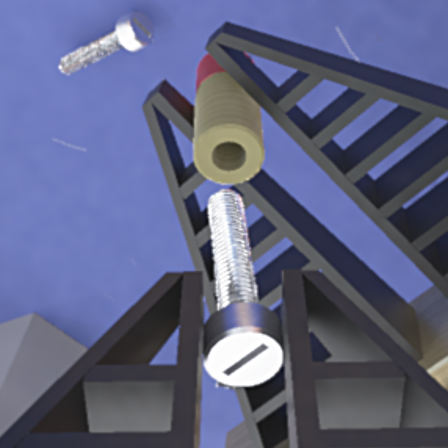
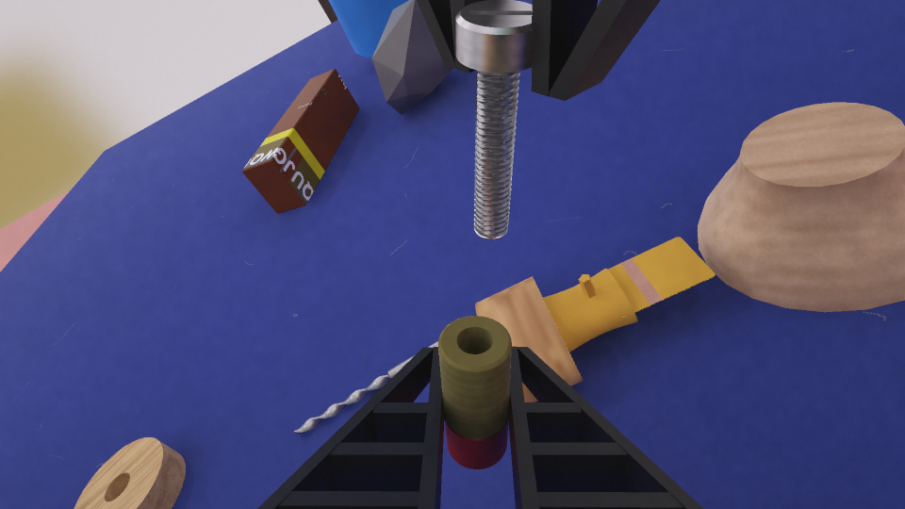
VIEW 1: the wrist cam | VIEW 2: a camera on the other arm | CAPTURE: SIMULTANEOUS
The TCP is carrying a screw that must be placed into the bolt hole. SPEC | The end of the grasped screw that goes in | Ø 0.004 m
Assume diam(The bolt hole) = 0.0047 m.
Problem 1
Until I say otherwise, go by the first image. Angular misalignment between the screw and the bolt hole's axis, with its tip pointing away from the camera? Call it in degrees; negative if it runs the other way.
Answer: -2

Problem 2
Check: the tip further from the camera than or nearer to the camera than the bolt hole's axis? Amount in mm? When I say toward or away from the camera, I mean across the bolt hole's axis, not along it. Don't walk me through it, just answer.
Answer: 3.6 mm nearer

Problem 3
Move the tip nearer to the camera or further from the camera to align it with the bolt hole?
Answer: Further

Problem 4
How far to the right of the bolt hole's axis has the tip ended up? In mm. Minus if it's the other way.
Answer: -0.6

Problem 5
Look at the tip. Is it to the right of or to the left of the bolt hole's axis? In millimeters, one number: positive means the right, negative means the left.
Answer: -0.6

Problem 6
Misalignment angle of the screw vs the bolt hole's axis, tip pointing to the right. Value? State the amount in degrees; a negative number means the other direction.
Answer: -4

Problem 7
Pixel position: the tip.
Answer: (225, 202)

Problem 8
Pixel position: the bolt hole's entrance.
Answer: (229, 156)

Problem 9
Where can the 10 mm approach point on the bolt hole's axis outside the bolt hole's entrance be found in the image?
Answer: (230, 200)

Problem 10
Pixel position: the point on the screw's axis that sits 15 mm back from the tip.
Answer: (236, 293)

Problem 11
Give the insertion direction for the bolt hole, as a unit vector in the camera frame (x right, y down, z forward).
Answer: [-0.03, -0.50, 0.87]

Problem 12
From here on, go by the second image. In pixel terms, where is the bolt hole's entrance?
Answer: (474, 340)

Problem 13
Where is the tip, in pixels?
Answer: (490, 229)

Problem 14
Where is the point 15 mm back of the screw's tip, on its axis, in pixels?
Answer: (496, 109)

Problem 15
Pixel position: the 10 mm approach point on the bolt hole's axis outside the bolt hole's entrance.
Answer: (473, 282)

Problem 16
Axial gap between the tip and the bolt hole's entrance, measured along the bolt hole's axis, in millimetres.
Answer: 15.4 mm

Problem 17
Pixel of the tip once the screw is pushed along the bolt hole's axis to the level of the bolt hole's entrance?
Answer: (490, 322)

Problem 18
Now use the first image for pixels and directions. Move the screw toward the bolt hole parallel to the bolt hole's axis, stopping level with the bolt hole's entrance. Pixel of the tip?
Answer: (224, 132)

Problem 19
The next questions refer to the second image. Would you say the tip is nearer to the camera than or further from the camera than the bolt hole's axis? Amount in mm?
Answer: 3.1 mm further

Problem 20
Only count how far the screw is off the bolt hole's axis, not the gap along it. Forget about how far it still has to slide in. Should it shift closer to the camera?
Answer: Yes
